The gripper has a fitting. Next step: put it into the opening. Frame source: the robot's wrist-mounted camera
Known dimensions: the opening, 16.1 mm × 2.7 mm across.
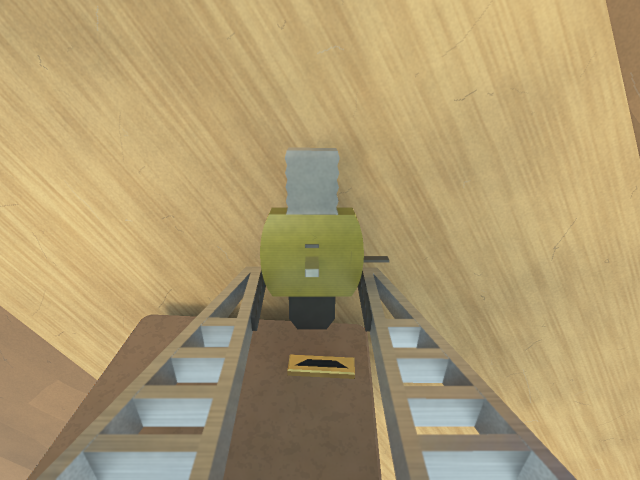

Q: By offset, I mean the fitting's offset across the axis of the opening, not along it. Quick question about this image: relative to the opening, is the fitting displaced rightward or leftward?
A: It's displaced leftward.
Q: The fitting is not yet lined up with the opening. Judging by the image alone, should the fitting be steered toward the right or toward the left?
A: Toward the right
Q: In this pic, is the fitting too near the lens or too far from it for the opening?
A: Too far
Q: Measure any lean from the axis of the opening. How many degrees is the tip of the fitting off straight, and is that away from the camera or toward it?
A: 8°, toward the camera
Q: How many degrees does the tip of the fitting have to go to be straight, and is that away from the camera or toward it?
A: 8°, away from the camera
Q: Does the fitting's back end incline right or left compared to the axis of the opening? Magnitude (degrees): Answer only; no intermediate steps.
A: left, 1 deg
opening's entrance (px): (321, 363)
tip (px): (312, 328)
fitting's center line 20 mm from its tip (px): (312, 264)
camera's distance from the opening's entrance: 11.1 cm
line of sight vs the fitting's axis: 55 deg
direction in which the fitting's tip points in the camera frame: [-0.01, 0.93, 0.36]
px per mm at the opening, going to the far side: 2.7
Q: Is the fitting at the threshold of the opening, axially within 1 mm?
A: no
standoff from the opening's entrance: 11.9 mm
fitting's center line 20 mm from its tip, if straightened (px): (312, 269)
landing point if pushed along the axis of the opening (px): (311, 357)
